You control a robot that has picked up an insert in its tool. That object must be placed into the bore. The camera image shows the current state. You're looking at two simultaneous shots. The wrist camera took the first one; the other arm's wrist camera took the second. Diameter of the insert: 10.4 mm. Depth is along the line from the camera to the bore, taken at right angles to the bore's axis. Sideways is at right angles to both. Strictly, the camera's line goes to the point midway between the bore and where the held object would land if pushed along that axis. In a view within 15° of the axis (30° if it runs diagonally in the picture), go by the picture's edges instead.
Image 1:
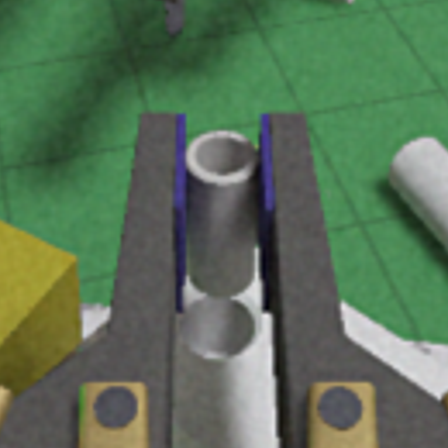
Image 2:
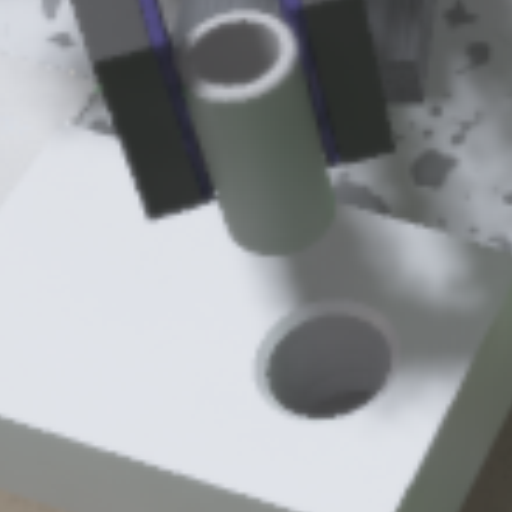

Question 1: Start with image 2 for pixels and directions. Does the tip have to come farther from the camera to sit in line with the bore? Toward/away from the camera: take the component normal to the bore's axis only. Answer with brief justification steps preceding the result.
Image 2: tip at [280, 212], bore at [327, 359]
Image 1: tip at [221, 270], bore at [217, 321]
Let g be the gap along the axis, d the offset away from image 2's camera, and s the offset to the right in image 2
s ≈ -0.5 mm
In image 2 it looks 14.6 mm out along the axis: 0.57 g + 0.82 d = 14.6
In image 1 it looks 7.1 mm out along the axis: 0.63 g - 0.77 d = 7.1
Solving: g = 17.9 mm, d = 5.4 mm
Final answer: no
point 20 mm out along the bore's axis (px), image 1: [218, 232]
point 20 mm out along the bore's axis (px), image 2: [294, 240]
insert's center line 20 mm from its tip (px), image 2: [241, 74]
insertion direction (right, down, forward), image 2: [-0.01, 0.65, 0.76]
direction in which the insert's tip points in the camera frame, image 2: [-0.01, 0.65, 0.76]
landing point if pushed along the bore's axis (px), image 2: [311, 318]
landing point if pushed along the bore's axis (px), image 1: [220, 349]
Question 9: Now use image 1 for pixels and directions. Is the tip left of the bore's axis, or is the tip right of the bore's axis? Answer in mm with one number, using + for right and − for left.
0.5
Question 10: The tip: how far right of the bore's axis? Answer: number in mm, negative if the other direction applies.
0.5
